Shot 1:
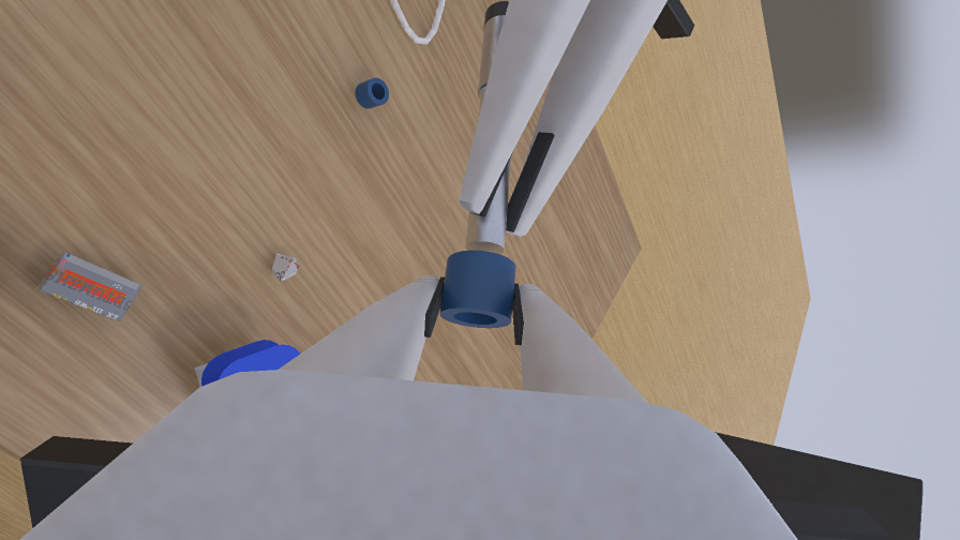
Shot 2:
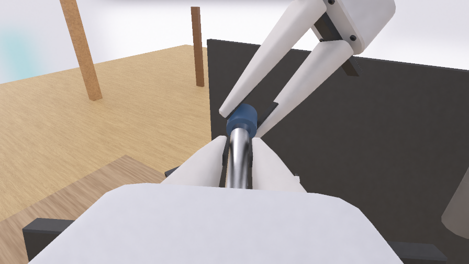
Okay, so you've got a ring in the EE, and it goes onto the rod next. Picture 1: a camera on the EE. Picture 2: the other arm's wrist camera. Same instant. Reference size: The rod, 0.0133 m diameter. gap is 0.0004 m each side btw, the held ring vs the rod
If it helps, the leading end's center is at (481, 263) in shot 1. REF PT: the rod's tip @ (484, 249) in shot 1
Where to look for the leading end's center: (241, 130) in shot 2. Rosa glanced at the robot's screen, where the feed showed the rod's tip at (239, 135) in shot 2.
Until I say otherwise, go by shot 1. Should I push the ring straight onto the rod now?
No. Move the ring 0.6 mm right and 0.6 mm farther from the camera. Then guide it straight on.
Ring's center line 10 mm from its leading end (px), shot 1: (478, 291)
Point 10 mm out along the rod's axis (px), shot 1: (482, 277)
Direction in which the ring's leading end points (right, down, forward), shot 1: [0.11, -0.93, 0.35]
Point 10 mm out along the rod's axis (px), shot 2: (240, 126)
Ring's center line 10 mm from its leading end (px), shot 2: (242, 122)
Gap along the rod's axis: 5.5 mm
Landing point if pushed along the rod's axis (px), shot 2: (241, 135)
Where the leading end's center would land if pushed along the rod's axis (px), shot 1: (482, 248)
